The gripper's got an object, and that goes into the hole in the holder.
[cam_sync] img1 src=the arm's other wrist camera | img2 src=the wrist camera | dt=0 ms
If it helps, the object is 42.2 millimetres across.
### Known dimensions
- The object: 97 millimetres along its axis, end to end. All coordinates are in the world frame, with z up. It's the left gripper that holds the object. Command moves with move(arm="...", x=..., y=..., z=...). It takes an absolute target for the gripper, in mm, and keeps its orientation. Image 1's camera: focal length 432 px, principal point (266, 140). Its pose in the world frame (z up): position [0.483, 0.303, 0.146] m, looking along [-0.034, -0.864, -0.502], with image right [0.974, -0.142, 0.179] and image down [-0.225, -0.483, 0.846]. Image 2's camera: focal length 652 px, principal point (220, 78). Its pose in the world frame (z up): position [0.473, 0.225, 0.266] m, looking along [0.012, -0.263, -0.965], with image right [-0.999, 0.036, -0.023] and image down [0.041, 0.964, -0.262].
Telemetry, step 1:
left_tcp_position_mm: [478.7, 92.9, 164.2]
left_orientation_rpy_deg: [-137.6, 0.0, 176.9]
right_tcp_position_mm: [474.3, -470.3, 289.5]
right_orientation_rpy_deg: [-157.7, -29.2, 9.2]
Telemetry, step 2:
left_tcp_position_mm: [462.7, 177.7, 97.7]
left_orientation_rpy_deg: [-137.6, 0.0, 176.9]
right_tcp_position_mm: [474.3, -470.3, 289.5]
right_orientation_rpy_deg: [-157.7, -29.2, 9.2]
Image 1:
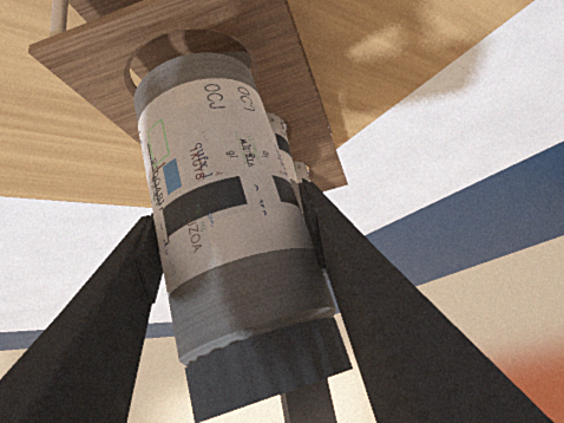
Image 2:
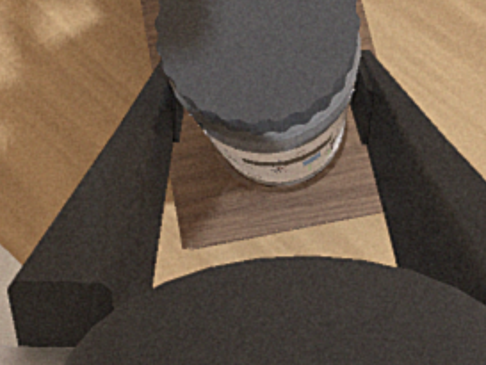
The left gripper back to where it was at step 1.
move(arm="left", x=478.7, y=92.9, z=164.2)
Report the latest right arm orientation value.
[-157.7, -29.2, 9.2]
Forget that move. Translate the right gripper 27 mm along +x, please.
move(arm="right", x=501.3, y=-470.3, z=289.5)
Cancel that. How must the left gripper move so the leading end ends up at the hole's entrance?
move(arm="left", x=462.5, y=176.2, z=90.0)
